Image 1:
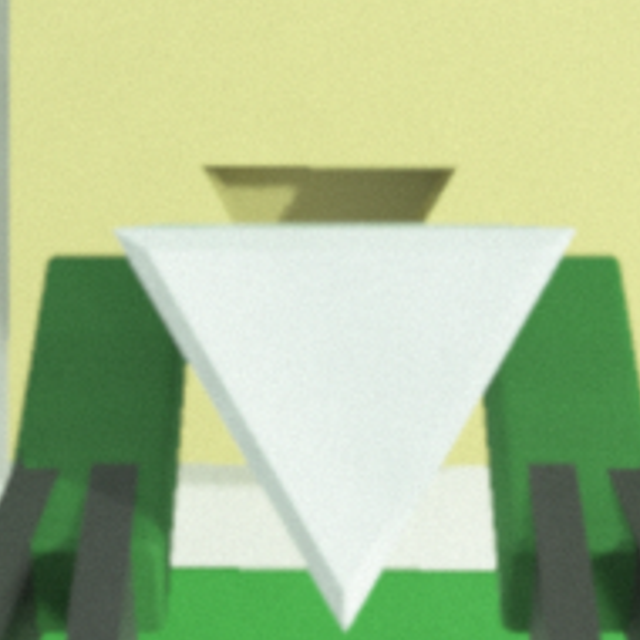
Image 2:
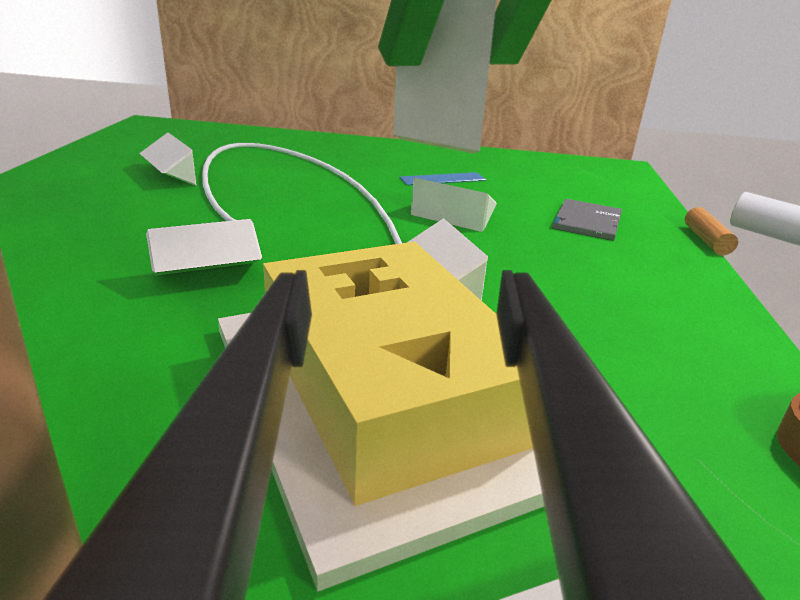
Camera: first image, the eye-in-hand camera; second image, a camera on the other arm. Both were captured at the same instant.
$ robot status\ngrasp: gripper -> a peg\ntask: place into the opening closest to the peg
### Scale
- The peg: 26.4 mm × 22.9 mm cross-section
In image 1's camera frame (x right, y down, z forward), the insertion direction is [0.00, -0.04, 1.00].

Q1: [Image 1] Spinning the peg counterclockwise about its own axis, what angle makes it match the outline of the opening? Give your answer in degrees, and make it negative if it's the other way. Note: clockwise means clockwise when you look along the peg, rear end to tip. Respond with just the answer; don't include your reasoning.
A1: -1
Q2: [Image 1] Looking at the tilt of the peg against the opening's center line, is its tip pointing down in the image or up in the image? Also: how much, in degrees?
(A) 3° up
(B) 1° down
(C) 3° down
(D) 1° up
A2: C
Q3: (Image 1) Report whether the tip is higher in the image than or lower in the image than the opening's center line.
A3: lower
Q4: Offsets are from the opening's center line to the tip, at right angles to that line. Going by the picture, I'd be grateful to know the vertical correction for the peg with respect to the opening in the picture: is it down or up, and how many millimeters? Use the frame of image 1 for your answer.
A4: Up, 1.6 mm
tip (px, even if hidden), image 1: (326, 321)
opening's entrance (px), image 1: (328, 240)
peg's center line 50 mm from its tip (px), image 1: (343, 360)
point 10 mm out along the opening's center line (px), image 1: (328, 247)
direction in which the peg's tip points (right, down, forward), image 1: [-0.02, 0.01, 1.00]
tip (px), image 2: (448, 142)
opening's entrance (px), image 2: (426, 351)
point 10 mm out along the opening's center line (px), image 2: (428, 325)
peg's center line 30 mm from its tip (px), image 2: (459, 21)
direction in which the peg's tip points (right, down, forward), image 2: [-0.05, 0.89, 0.44]
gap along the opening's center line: 69.6 mm
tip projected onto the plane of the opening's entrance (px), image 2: (428, 353)
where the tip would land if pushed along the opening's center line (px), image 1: (328, 255)
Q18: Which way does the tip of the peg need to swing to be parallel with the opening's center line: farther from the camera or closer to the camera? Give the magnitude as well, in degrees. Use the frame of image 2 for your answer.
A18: farther, 3°
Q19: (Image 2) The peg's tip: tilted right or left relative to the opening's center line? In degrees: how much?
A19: right, 1°
